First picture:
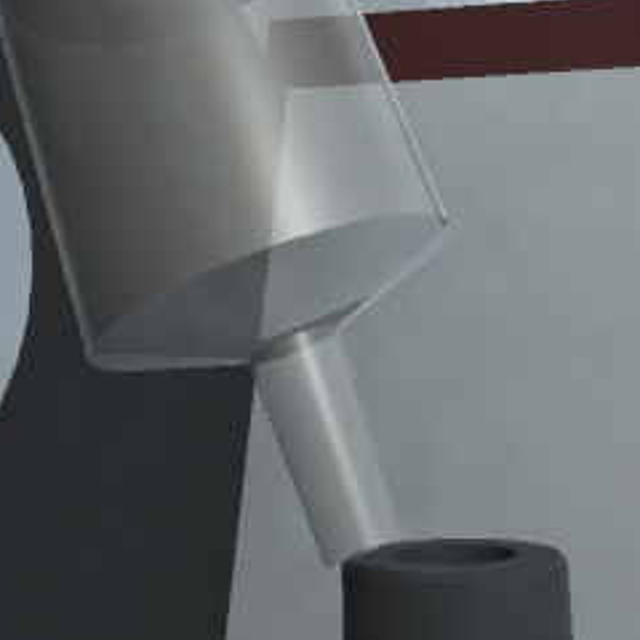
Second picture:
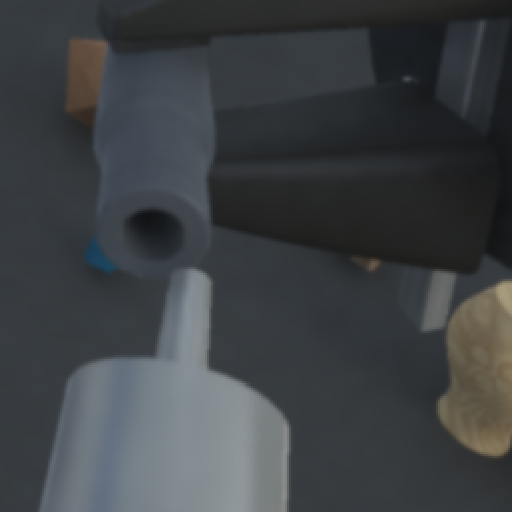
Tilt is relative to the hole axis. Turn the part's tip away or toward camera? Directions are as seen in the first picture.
away
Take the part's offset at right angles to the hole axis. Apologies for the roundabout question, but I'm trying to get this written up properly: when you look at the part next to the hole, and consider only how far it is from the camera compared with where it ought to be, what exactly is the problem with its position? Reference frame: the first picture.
It's too close to the camera
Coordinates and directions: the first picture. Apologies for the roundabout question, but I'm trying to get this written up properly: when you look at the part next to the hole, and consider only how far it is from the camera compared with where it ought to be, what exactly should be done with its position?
Move it farther from the camera
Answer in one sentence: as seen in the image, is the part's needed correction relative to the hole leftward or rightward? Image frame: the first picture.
Its needed correction is rightward.
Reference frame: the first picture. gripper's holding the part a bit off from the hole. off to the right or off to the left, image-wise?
to the left
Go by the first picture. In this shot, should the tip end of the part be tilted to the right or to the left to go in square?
It should be tilted to the left.
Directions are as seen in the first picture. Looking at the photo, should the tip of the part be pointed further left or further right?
It should be pointed further left.
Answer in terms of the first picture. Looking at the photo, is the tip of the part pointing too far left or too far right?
It's pointing too far right.
